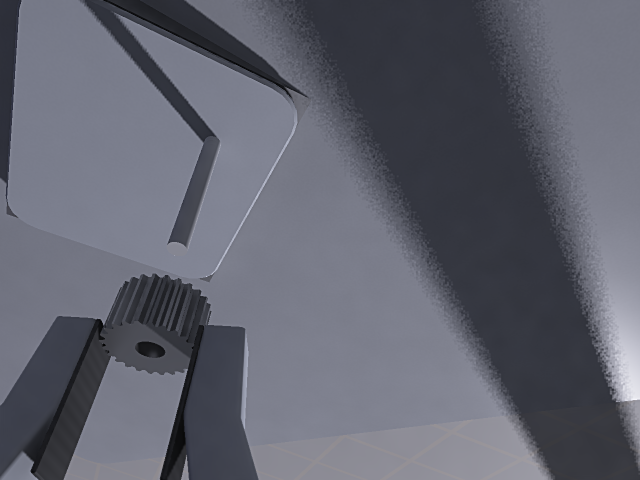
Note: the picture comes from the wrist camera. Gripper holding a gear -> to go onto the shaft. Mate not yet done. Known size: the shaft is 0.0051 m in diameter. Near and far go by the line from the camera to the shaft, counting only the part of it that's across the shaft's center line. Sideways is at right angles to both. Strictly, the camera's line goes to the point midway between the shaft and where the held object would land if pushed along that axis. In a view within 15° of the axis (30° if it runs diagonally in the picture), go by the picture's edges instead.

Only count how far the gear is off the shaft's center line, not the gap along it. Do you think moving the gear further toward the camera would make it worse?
No

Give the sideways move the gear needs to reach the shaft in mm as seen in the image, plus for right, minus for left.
-1.5 mm
